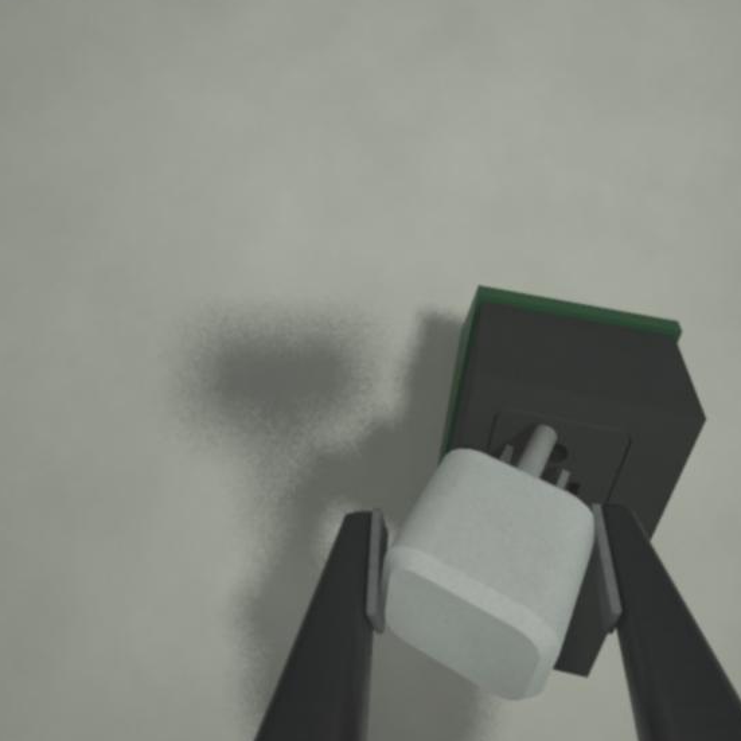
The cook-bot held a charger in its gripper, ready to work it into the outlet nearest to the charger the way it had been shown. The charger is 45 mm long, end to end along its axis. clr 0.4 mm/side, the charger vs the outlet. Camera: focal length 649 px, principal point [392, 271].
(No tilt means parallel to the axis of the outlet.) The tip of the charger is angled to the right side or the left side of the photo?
It is angled to the right side.
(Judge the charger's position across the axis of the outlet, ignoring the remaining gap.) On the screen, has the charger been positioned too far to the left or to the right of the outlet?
It has been positioned too far to the left.
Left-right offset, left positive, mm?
1.5 mm
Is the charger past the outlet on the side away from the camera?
No
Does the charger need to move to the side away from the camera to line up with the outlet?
Yes
